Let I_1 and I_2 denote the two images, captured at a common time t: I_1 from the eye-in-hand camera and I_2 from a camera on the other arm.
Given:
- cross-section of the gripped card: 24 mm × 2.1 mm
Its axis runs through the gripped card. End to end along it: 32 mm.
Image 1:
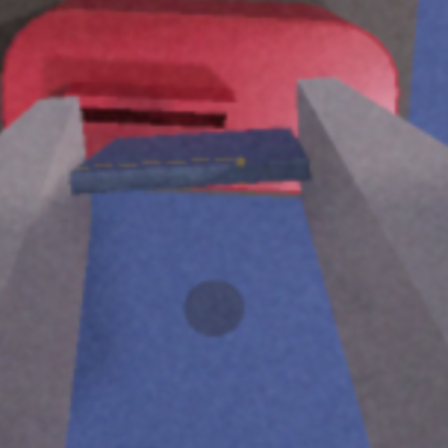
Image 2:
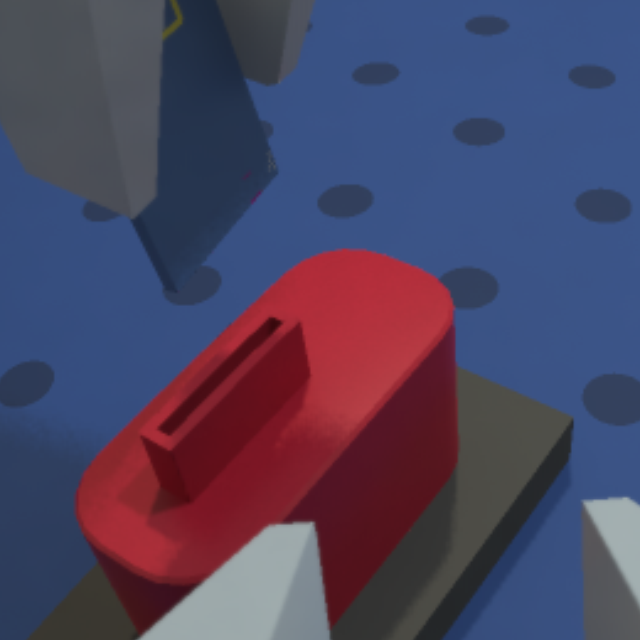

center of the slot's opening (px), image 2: x=221, y=373
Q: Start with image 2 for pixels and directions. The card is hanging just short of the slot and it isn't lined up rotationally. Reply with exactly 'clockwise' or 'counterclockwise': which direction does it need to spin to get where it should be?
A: clockwise
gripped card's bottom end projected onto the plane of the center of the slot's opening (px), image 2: x=249, y=333
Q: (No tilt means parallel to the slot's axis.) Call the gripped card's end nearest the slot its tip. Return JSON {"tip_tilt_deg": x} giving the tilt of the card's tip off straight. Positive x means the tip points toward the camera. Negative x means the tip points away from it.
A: {"tip_tilt_deg": 3}
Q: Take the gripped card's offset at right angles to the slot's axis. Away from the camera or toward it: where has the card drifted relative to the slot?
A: Away from it
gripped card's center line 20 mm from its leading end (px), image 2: x=170, y=100
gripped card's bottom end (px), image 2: x=225, y=229
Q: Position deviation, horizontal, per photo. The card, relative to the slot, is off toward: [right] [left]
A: Right
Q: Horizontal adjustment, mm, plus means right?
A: -5.1 mm
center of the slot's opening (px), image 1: x=150, y=117
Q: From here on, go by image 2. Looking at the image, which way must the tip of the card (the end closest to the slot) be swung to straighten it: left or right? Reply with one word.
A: left
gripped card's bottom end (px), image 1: x=203, y=139
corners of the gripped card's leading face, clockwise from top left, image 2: x=266, y=172, x=279, y=173, x=179, y=294, x=166, y=291
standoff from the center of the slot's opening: 1.88 cm
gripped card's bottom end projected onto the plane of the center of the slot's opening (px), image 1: x=199, y=110
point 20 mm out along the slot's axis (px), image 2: x=191, y=261
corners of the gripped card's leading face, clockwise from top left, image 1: x=116, y=137, x=290, y=126, x=291, y=141, x=117, y=152
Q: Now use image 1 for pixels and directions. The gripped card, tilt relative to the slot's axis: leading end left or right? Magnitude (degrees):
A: right, 5°
